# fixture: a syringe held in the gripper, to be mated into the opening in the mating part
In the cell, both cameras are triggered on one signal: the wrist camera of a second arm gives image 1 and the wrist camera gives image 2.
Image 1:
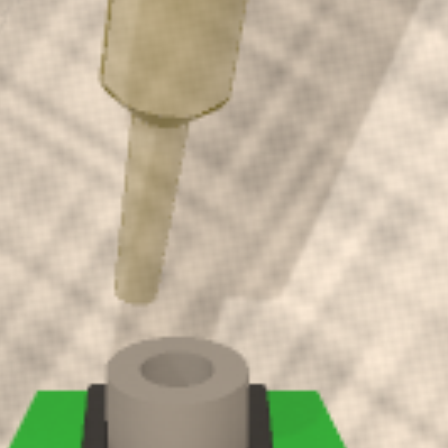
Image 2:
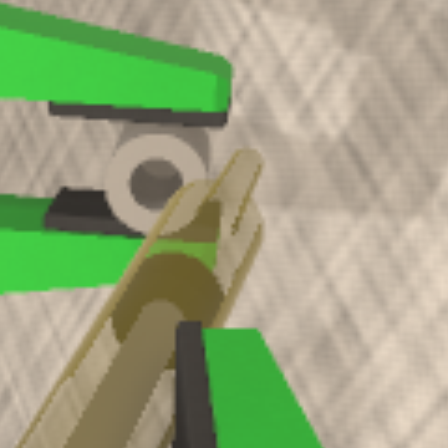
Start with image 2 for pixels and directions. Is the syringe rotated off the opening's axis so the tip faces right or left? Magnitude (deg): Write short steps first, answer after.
Tip at (247, 163)
50 mm back along its center line: (162, 320)
If it were straight, that would be at (248, 266)
The difference has a component of 83.9 px left
At about 9.89 px/mm, that's 83.9 / 9.89 = 8.5 mm
Its rear end leans asin(8.5 / 50) = 10° that way, so its tip points right
So: Right, 10 degrees
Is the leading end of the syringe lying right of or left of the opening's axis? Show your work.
Tip at (247, 163), opening at (156, 184)
Gap along the axis ≈ 2.5 mm
Pushed straight in, it lands at (246, 159)
Its miss has a component of 90.2 px right
Scale that way ≈ 7.75 px/mm
Offset = 90.2 / 7.75 = 11.6 mm
So: Right
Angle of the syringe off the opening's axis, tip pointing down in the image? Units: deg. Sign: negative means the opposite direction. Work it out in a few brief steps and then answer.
Tip at (247, 163)
50 mm back along its center line: (162, 320)
If it were straight, that would be at (248, 266)
The difference has a component of 58.9 px down in the image
At about 9.47 px/mm, that's 58.9 / 9.47 = 6.2 mm
Its rear end leans asin(6.2 / 50) = 7° that way, so its tip points up in the image
So: -7
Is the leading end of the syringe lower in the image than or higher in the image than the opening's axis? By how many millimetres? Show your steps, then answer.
Tip at (247, 163), opening at (156, 184)
Gap along the axis ≈ 2.5 mm
Pushed straight in, it lands at (246, 159)
Its miss has a component of 26.7 px up in the image
Scale that way ≈ 7.58 px/mm
Offset = 26.7 / 7.58 = 3.5 mm
So: Higher, 3.5 mm
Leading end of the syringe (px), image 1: (135, 292)
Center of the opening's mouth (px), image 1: (177, 369)
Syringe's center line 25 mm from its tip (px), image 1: (168, 64)
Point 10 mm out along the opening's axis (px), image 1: (177, 271)
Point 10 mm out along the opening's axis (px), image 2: (152, 202)
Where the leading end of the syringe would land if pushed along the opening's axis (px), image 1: (135, 314)
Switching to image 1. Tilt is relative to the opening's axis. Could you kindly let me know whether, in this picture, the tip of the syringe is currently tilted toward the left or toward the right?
The tip is tilted toward the left.
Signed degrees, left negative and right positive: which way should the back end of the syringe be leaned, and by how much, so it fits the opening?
-8°
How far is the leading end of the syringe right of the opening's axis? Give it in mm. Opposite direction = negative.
-4.0
